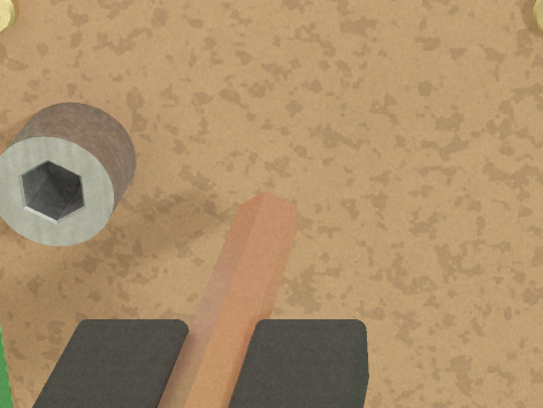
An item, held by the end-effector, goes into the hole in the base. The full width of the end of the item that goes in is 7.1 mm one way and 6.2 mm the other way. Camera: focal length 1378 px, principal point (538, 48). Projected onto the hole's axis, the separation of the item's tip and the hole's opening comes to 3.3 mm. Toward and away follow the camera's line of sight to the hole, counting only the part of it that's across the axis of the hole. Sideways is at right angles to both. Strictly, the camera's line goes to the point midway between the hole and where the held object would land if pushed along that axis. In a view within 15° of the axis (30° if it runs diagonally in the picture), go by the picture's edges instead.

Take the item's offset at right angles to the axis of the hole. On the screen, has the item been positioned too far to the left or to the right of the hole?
It has been positioned too far to the right.
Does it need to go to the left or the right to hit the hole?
left
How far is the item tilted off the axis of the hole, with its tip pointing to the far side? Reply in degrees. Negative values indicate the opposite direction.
0
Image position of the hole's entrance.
(52, 192)
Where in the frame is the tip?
(269, 216)
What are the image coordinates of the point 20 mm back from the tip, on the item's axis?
(234, 314)
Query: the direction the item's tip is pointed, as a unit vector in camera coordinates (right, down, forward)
[-0.01, -0.37, 0.93]
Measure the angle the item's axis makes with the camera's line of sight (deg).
30
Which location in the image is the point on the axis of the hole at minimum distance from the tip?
(42, 206)
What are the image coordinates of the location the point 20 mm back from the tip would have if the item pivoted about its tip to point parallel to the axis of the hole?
(233, 314)
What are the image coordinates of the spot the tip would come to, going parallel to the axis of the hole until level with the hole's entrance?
(274, 202)
